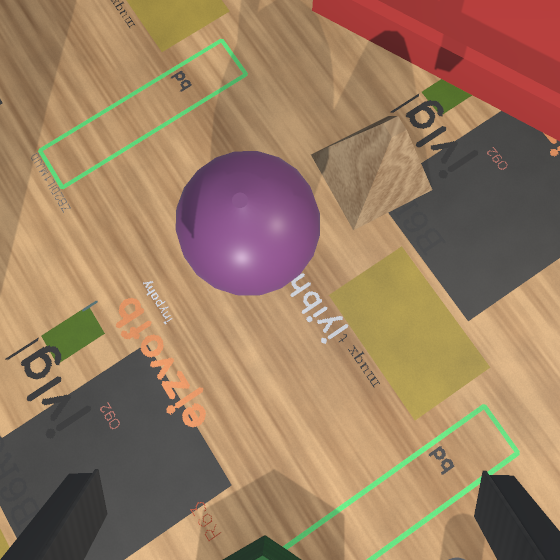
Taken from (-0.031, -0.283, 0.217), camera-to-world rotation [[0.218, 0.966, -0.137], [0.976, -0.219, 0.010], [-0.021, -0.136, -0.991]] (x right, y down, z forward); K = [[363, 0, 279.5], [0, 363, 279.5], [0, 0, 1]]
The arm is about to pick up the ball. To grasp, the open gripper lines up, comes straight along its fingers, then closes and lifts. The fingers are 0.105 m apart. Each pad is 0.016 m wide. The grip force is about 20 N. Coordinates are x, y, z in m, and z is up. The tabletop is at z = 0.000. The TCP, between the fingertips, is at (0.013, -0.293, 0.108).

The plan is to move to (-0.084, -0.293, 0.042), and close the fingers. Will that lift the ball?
Yes

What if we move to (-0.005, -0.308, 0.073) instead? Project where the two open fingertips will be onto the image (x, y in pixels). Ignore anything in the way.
(101, 410) and (376, 410)

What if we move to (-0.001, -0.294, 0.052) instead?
(159, 401) and (399, 401)
